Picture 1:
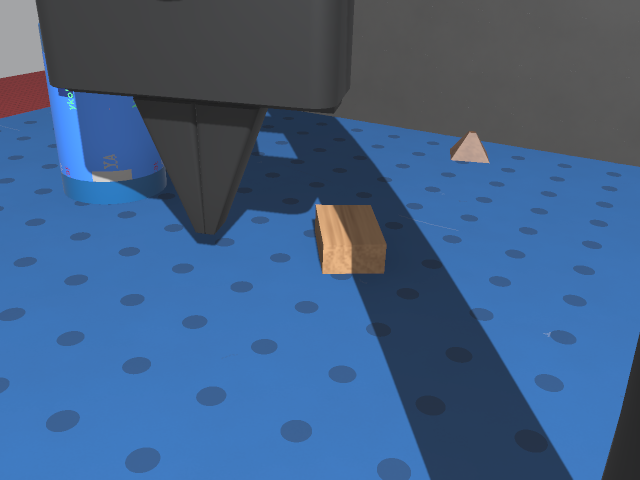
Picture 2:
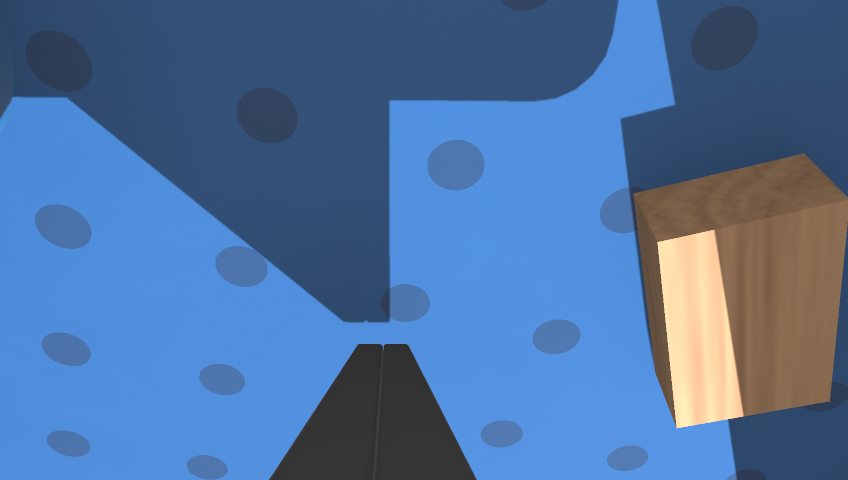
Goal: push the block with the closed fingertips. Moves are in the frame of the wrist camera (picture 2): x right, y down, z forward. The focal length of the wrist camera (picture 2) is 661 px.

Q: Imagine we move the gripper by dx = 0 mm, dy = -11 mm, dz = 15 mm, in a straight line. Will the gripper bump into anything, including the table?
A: Yes.

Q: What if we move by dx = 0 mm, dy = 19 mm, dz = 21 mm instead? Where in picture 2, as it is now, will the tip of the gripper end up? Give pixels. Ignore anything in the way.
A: (389, 431)

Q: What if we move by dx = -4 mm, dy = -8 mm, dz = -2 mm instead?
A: (363, 334)

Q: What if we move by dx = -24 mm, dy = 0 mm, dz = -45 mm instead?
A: (202, 431)

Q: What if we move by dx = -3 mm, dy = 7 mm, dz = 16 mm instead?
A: (375, 385)
